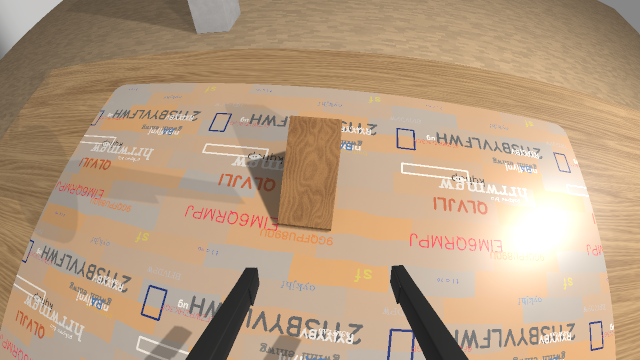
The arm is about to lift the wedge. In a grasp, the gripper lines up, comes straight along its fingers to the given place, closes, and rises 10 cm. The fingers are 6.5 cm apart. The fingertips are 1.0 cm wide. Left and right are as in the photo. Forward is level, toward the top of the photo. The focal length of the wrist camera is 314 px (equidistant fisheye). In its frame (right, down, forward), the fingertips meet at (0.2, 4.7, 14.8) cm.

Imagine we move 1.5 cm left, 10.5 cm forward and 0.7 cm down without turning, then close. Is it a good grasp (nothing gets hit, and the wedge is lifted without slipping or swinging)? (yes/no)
no

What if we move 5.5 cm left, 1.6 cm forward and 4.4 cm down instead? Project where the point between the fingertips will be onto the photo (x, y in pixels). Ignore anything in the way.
(239, 269)

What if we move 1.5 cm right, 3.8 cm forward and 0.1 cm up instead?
(351, 207)
